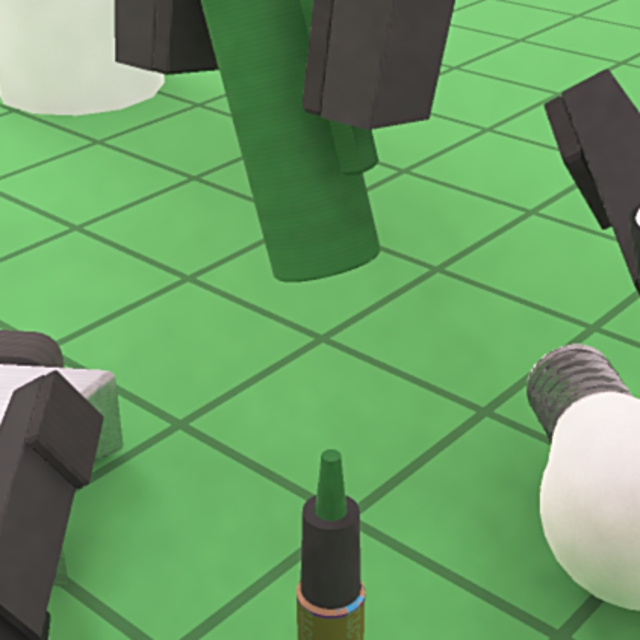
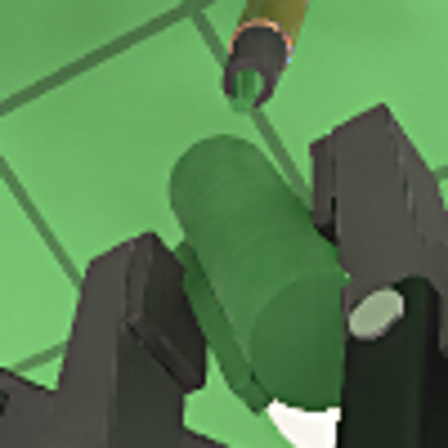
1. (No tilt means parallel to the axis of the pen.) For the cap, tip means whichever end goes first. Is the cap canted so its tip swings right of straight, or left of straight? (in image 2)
Left

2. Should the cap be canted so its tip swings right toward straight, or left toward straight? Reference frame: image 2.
Right

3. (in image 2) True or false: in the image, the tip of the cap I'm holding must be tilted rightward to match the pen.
True

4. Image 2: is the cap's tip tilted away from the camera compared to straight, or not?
yes

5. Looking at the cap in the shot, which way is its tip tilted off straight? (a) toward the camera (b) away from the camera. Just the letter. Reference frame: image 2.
b

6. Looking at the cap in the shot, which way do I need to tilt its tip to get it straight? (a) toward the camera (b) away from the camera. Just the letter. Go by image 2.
a

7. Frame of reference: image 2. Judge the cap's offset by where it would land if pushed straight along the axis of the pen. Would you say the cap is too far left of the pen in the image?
No

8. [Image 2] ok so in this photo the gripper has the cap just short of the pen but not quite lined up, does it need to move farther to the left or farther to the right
farther to the left

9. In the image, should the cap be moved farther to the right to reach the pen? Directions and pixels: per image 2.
No
